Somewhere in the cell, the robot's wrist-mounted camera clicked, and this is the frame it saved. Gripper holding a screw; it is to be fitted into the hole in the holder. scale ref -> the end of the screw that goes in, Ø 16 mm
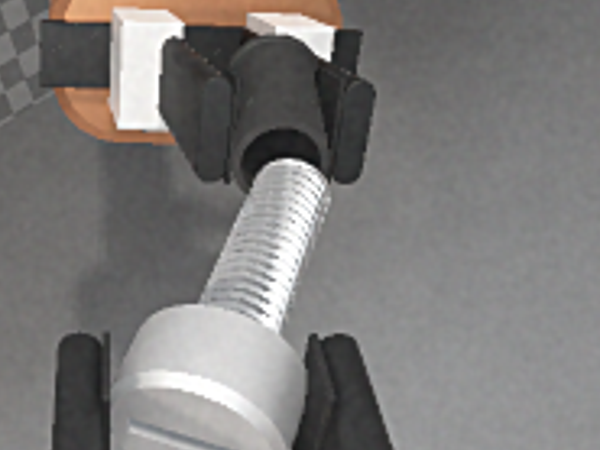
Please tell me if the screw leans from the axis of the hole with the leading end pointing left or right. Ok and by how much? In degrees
Right, 18°
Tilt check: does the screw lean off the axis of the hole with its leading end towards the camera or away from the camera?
Towards
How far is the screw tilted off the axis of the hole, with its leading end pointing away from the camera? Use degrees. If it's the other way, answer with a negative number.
-3
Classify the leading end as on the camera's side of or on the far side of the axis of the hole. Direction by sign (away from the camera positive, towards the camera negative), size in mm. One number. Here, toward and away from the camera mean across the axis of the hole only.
-0.2
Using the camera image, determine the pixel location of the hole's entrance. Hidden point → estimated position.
(280, 164)
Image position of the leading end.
(292, 190)
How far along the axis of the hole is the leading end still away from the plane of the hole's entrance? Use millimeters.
10.8 mm
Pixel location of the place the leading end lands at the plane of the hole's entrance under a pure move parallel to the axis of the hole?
(289, 162)
